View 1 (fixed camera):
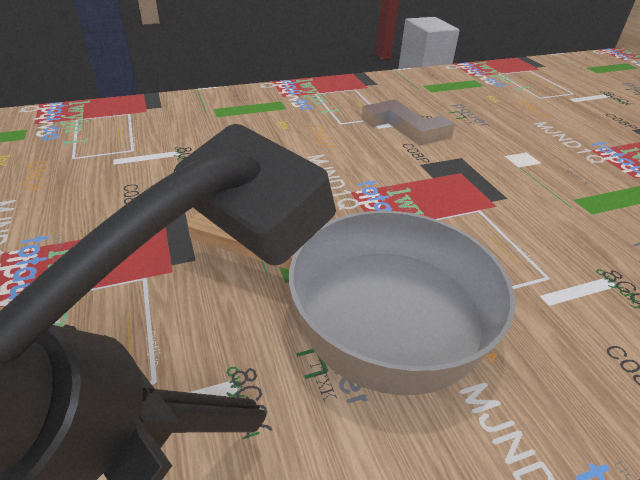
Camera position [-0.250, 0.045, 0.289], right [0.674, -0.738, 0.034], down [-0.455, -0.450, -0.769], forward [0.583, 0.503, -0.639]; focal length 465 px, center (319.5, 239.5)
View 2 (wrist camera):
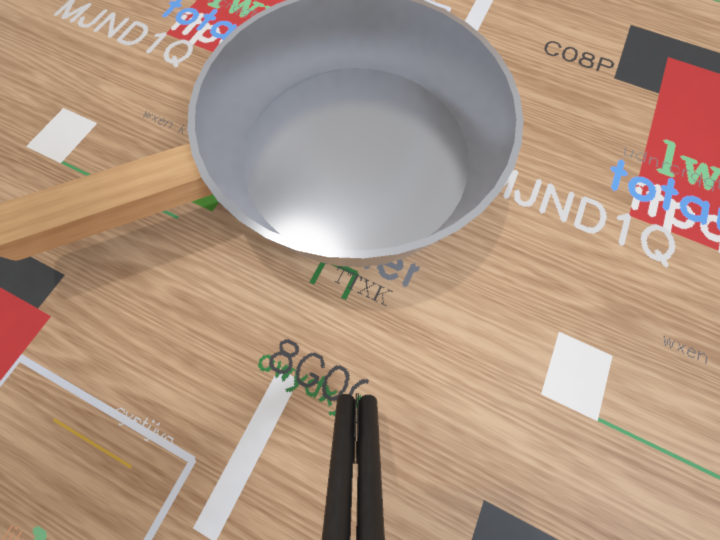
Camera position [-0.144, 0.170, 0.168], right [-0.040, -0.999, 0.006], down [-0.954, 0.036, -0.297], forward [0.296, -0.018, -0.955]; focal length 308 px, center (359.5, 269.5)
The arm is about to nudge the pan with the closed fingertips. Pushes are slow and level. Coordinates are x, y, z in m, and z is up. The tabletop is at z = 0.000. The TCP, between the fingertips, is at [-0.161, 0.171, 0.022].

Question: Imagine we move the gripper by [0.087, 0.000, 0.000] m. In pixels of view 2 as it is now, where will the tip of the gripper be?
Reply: [350, 224]

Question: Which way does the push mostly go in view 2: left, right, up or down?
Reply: up

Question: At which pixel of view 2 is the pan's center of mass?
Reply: [346, 145]

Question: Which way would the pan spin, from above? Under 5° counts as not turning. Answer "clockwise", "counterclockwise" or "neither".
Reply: neither

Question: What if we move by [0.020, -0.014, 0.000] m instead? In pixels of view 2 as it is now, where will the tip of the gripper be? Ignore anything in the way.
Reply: [387, 357]

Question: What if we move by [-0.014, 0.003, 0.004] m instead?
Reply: [350, 444]

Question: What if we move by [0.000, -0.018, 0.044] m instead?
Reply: [416, 421]
